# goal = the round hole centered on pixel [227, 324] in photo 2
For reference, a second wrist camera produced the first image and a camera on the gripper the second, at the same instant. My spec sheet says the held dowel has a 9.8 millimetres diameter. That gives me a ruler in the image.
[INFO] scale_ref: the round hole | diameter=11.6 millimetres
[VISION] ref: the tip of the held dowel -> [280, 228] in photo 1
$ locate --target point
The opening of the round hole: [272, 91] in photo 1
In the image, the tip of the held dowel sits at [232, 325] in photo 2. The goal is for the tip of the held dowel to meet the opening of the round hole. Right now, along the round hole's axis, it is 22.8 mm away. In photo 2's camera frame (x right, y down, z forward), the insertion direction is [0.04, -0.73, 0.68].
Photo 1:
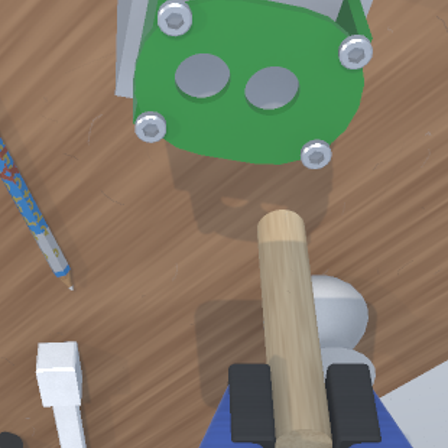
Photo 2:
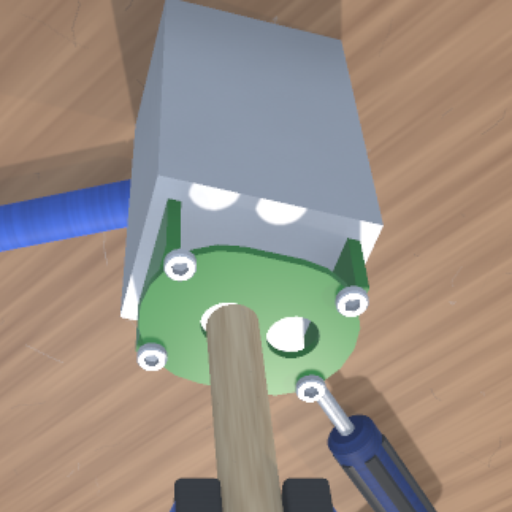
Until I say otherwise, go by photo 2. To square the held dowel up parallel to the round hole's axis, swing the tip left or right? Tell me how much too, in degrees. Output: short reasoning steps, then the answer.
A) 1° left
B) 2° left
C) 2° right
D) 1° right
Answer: Tip at [232, 325]
30 mm back along its center line: [244, 439]
If it were straight, that would be at [237, 437]
The difference has a component of 7.0 px right
At about 6.01 px/mm, that's 7.0 / 6.01 = 1.2 mm
Its rear end leans asin(1.2 / 30) = 2° that way, so its tip points left
So: C
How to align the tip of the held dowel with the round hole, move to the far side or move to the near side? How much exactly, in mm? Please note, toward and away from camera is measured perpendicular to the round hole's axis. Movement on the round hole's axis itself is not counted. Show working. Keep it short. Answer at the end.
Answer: Photo 2: tip at [232, 325], round hole at [227, 324]
Photo 1: tip at [280, 228], round hole at [272, 91]
Let g be the gap along the axis, d the offset away from photo 2's camera, and s the offset to the right in photo 2
s ≈ 1.1 mm
In photo 2 it looks 0.2 mm out along the axis: 0.62 g + 0.79 d = 0.2
In photo 1 it looks 27.0 mm out along the axis: 0.54 g - 0.83 d - 0.1 s = 27.0
Solving: g = 22.9 mm, d = -17.7 mm
So: far side, 17.7 mm
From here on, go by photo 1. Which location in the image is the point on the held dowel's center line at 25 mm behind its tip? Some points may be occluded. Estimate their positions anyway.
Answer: [289, 313]
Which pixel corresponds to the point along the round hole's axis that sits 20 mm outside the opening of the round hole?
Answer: [282, 148]
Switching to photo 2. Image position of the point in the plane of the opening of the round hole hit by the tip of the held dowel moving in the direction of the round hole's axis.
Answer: [229, 254]
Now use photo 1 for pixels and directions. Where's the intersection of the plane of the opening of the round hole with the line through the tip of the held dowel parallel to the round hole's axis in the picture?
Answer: [270, 161]
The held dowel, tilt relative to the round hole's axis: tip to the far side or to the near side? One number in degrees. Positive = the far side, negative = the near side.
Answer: 1
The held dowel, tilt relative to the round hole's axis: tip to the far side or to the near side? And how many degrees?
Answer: far side, 1°
